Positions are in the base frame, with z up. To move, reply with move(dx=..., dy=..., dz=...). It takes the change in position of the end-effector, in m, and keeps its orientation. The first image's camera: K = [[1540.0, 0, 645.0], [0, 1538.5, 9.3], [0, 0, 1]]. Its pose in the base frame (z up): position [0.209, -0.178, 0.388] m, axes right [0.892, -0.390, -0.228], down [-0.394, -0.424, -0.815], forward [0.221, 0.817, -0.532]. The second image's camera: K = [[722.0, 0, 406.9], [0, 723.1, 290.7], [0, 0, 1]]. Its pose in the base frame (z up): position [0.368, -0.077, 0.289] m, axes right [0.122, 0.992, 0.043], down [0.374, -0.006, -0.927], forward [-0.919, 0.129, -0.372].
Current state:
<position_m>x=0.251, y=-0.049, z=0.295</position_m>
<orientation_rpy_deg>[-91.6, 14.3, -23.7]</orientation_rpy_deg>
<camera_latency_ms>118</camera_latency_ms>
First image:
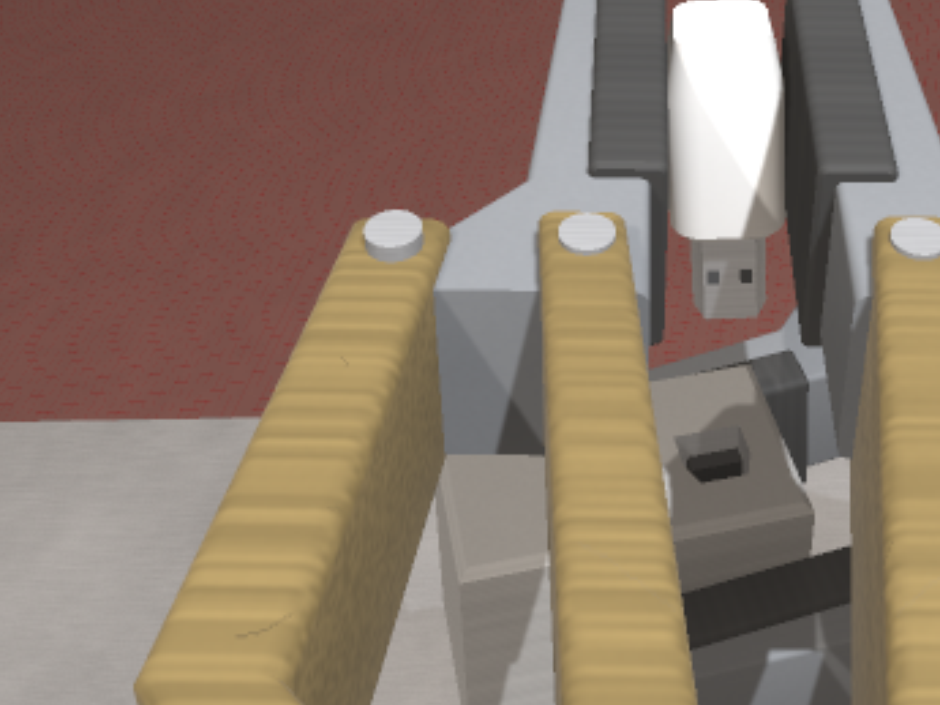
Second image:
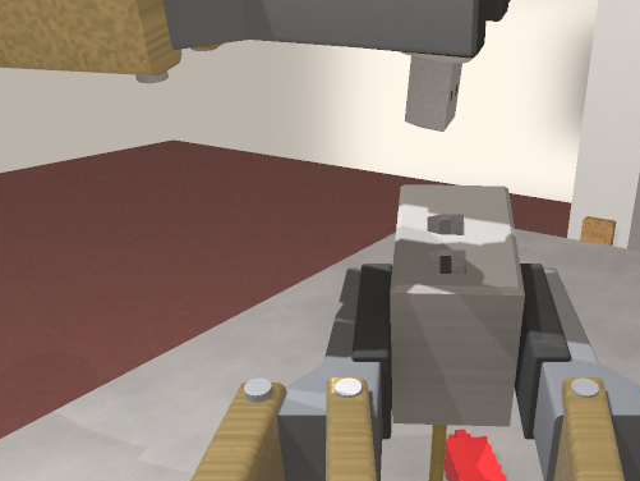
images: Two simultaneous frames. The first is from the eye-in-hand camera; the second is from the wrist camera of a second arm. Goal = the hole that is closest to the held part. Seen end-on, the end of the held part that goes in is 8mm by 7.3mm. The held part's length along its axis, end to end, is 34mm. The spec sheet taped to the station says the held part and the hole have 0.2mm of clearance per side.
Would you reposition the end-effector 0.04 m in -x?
move(dx=-0.040, dy=0.000, dz=0.000)
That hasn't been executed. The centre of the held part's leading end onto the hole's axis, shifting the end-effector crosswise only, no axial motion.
move(dx=0.001, dy=0.004, dz=0.000)
